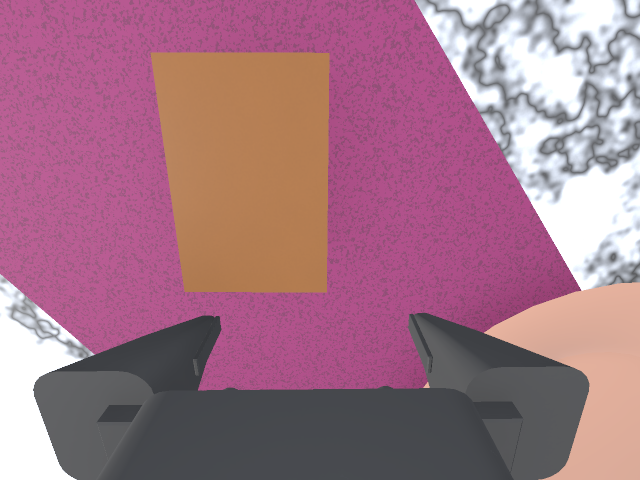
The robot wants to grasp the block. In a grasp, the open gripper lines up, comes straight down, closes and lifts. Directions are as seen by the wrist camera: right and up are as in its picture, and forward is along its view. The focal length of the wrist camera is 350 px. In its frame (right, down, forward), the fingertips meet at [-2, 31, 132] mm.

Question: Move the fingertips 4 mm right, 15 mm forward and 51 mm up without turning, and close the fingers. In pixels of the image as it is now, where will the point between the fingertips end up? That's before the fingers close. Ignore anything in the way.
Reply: [323, 192]

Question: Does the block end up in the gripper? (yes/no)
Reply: no

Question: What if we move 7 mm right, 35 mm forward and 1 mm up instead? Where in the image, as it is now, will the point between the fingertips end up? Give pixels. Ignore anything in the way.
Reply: [331, 303]

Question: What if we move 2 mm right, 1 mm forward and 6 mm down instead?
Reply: [319, 336]

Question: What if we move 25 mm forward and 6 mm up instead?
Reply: [315, 296]

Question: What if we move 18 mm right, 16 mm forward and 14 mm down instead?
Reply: [356, 346]

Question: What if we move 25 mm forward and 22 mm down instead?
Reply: [315, 357]

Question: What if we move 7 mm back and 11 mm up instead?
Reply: [314, 296]
